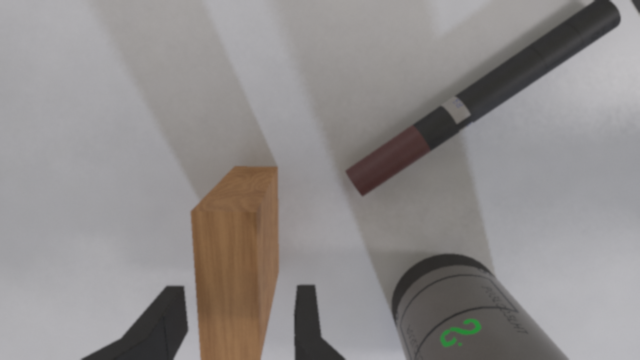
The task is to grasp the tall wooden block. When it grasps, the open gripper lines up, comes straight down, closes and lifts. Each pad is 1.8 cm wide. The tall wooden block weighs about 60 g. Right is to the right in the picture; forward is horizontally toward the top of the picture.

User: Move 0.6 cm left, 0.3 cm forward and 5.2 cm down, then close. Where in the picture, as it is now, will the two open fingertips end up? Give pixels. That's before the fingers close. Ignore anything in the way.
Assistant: (207, 242) and (289, 242)

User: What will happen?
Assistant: It's held firmly, and lifts cleanly.

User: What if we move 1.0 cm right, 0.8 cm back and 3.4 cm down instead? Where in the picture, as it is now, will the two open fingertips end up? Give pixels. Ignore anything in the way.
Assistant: (235, 281) and (324, 280)
